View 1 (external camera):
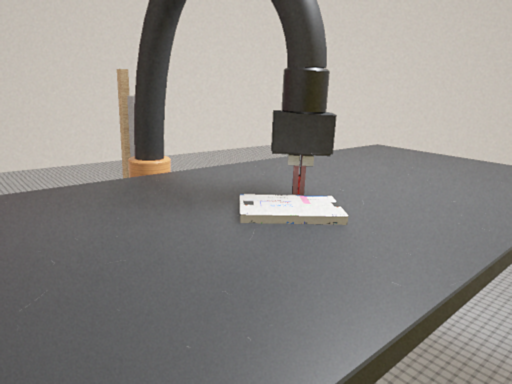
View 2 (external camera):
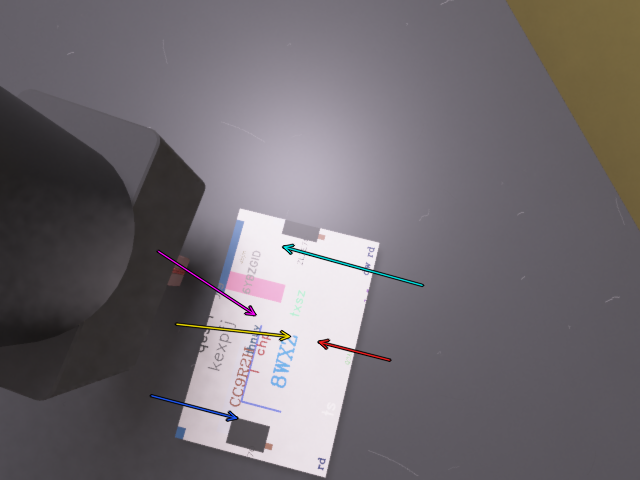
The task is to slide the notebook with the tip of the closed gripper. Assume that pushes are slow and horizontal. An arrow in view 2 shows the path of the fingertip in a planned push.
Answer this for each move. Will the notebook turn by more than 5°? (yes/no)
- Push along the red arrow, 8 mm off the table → no
